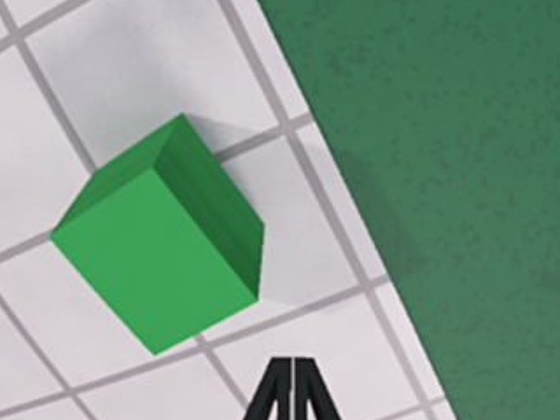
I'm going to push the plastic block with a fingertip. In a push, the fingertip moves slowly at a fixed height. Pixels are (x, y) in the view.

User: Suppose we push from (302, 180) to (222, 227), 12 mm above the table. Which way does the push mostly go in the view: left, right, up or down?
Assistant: left

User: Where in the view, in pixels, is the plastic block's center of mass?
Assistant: (166, 231)

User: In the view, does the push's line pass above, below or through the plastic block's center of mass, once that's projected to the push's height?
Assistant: Below it

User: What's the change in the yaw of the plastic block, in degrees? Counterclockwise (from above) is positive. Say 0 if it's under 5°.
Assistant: -26
